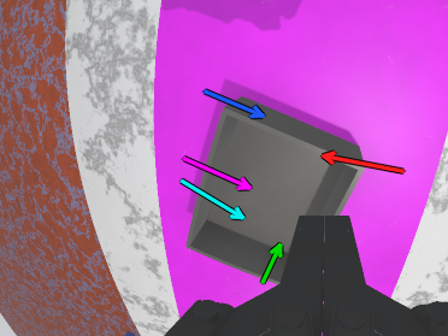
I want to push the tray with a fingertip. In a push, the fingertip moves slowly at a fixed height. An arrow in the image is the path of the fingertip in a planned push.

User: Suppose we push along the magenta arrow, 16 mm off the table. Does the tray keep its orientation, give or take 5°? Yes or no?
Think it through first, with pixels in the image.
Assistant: The push goes from (184, 158) to (249, 187).
In the image, it goes mostly right.
The center of mass is at (269, 195).
The push's line passes through the center of mass.
Pushing right, through the center of mass, slides it with almost no turn.
Answer: Yes
